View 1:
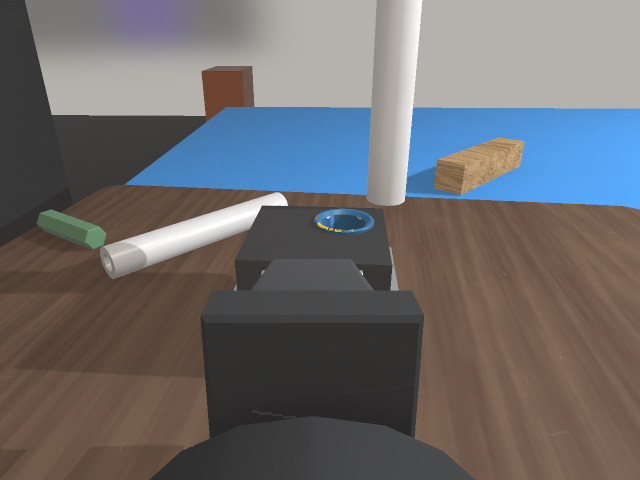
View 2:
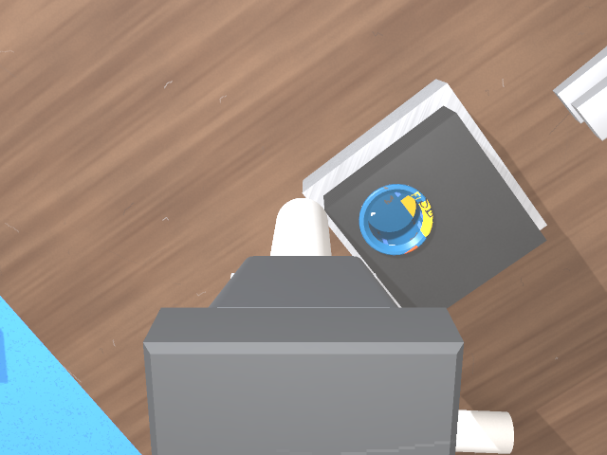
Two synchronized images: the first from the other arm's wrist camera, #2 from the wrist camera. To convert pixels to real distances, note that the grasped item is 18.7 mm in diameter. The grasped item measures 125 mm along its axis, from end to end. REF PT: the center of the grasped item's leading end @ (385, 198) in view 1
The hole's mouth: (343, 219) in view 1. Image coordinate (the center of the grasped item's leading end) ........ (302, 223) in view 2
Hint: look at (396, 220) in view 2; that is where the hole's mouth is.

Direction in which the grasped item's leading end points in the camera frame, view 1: [0.00, 0.91, 0.42]
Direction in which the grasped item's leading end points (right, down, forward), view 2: [0.01, -0.29, 0.96]
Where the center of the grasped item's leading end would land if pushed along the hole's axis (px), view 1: (385, 199)
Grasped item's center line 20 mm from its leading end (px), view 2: (301, 239)
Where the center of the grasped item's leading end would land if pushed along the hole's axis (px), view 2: (302, 222)
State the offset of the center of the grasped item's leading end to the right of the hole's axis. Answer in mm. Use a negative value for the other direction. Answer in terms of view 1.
+18.9
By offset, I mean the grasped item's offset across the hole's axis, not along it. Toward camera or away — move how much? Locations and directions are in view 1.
28.1 mm toward the camera.
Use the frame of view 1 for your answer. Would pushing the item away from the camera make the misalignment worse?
Yes
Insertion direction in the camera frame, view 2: [0.01, -0.29, 0.96]
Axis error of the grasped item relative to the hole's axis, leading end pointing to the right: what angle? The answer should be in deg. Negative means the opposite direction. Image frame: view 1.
0.0
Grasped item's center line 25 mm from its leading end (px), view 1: (389, 149)
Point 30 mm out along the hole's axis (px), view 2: (408, 247)
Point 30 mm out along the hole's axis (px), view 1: (345, 152)
